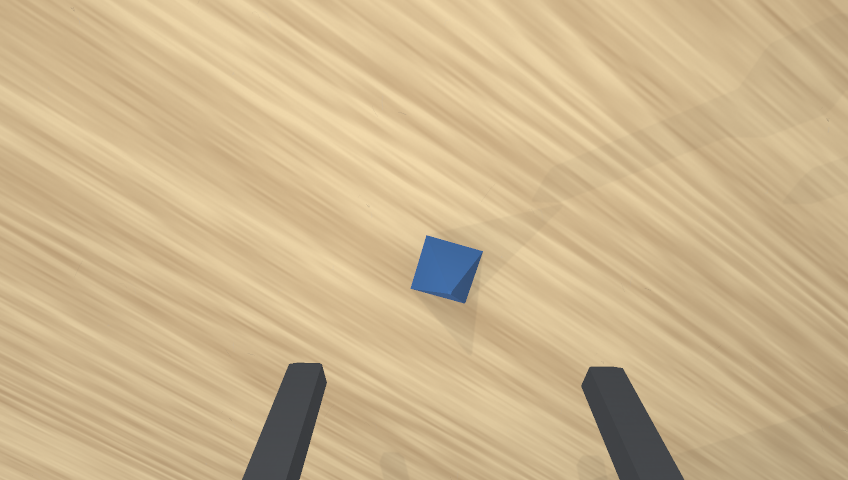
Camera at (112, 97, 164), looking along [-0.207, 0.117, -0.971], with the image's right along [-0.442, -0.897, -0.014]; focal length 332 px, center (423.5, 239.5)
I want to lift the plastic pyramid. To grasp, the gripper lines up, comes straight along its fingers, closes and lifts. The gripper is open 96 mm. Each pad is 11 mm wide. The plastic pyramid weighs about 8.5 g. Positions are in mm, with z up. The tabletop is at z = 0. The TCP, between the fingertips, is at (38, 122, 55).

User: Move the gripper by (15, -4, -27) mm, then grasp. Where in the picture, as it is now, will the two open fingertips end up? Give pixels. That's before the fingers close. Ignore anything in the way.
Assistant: (336, 300) and (553, 303)

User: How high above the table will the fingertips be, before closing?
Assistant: 27 mm

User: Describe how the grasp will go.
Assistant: The fingers miss it, and close on air.

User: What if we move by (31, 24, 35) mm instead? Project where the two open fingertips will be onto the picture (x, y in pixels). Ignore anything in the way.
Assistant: (144, 393) and (513, 398)

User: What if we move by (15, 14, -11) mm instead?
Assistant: (285, 336) and (524, 339)

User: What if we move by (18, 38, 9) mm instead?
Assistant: (200, 385) and (473, 389)
